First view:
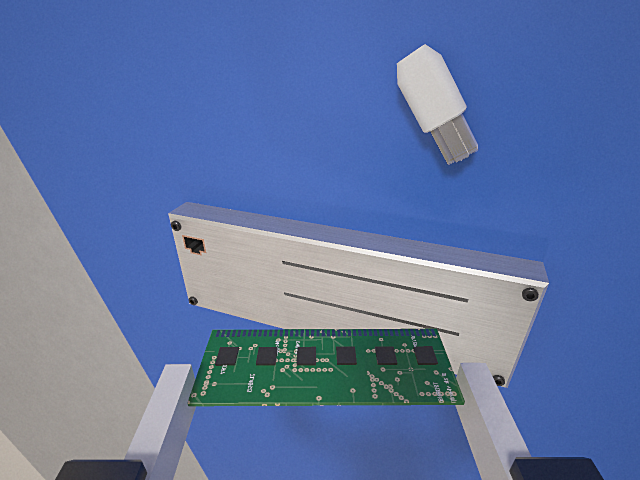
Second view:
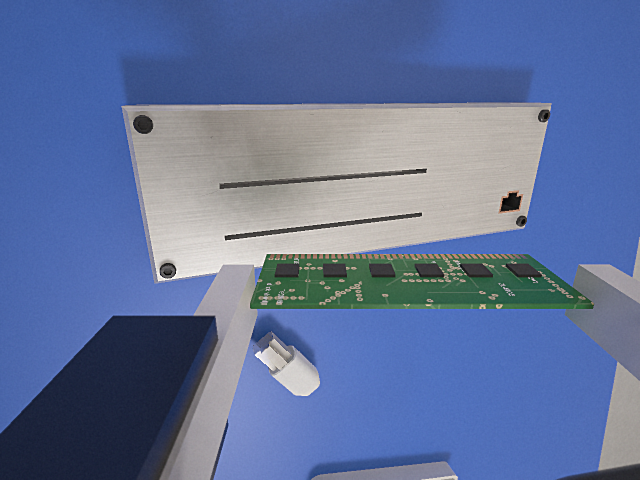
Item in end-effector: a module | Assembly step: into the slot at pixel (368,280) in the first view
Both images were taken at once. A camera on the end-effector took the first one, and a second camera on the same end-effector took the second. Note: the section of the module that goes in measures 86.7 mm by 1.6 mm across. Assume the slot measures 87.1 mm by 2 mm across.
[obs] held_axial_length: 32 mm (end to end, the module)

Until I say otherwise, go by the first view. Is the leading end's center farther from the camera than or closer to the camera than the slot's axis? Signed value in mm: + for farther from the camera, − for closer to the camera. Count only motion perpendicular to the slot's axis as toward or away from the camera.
2.6
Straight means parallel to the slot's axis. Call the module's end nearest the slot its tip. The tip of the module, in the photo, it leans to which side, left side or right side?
left
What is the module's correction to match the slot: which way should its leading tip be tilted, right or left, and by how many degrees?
Right, 19 degrees
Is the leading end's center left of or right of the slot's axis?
Left
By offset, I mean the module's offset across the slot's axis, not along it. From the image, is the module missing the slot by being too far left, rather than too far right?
Yes
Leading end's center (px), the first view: (324, 330)
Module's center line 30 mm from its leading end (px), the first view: (326, 398)
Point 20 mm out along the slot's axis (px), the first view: (357, 307)
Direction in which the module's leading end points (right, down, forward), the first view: [0.00, -0.52, 0.86]
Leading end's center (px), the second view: (397, 255)
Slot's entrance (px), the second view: (332, 225)
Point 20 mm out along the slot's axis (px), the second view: (352, 242)
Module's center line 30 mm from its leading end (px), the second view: (420, 302)
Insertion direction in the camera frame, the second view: [-0.34, -0.35, 0.87]
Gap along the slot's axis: 36.8 mm
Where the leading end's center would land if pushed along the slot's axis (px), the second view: (351, 222)
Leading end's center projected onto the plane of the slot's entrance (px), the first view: (350, 276)
